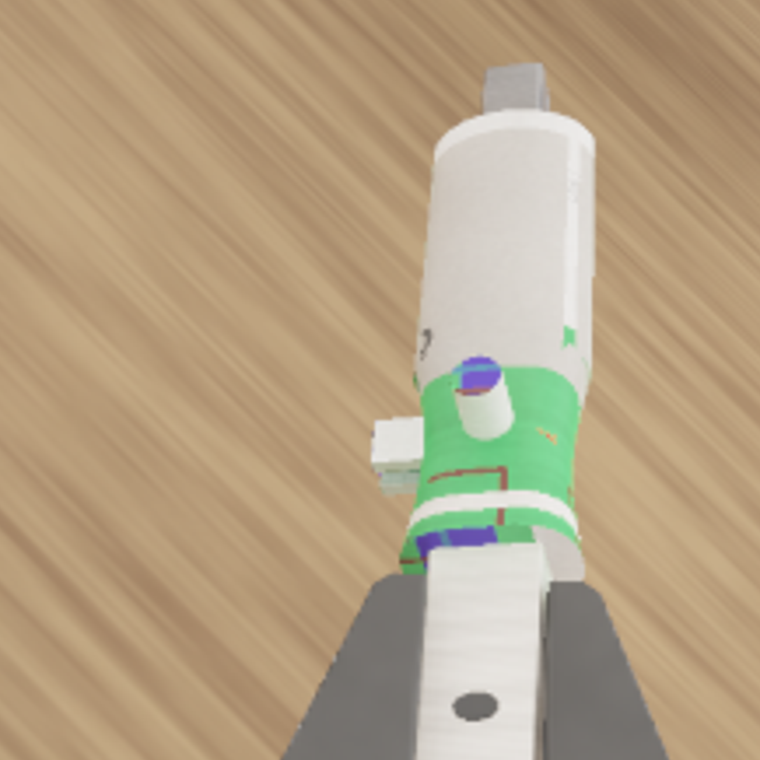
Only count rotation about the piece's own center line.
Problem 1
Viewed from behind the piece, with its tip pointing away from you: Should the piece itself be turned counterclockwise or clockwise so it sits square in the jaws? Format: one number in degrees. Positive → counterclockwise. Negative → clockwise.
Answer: -12
